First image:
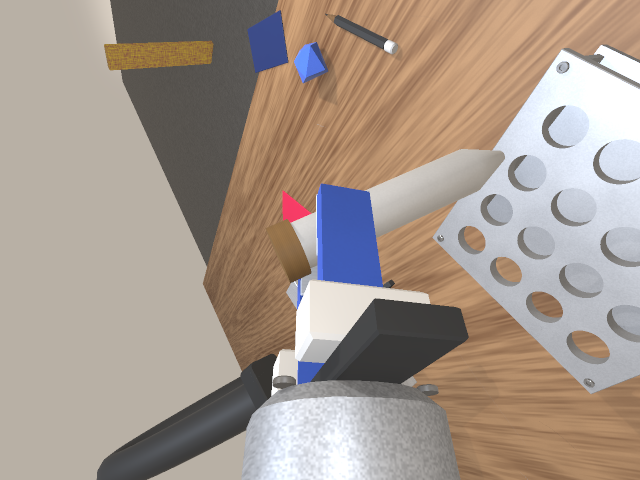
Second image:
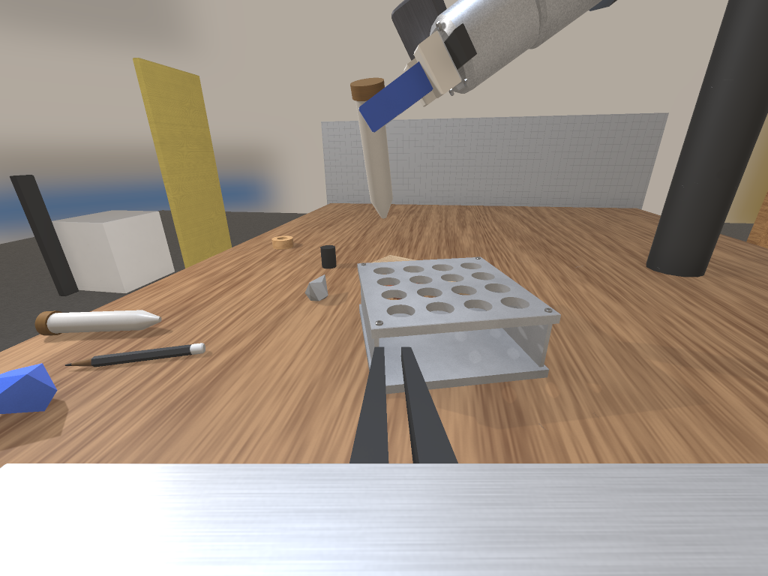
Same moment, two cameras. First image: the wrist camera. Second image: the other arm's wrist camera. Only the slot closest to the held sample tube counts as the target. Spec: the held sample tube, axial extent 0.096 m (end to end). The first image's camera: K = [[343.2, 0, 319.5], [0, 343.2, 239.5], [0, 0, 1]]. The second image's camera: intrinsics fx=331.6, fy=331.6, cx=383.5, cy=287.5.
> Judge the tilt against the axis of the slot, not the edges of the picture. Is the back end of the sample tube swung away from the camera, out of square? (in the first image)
Yes
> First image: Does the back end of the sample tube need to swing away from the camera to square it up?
No
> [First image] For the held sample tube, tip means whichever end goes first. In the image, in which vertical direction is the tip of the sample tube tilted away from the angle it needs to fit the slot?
Up
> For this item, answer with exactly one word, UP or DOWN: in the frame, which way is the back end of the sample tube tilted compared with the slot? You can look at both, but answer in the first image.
DOWN
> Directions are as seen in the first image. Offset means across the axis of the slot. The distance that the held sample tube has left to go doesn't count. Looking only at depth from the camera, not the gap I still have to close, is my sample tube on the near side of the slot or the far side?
It's on the far side.
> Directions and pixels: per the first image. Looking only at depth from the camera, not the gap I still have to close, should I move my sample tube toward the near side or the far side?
Toward the near side.
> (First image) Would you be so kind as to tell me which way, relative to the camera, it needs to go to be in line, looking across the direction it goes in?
Toward the camera
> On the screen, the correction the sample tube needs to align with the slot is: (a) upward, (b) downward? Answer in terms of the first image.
(a) upward
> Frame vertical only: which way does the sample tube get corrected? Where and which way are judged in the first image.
Toward the top
